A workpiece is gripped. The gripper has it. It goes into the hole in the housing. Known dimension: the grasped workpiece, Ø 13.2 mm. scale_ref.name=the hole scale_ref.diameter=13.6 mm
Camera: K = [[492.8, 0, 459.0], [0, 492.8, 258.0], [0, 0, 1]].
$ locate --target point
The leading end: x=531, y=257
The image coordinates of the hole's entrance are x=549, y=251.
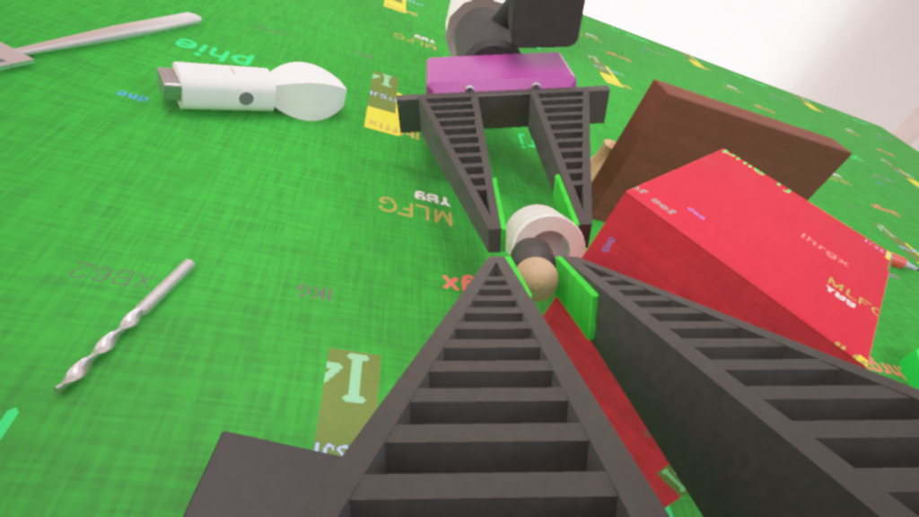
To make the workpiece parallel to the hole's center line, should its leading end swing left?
Yes
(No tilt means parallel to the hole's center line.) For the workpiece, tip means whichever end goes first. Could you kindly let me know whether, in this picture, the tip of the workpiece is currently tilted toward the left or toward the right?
The tip is tilted toward the right.
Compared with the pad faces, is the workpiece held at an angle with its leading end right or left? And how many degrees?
7° right
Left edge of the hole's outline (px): x=527, y=251
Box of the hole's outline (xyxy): [528, 230, 569, 271]
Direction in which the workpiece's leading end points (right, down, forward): [0.10, -0.24, 0.97]
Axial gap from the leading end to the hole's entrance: 0.0060 m
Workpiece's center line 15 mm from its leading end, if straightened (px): x=541, y=270
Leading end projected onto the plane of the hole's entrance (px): x=528, y=253
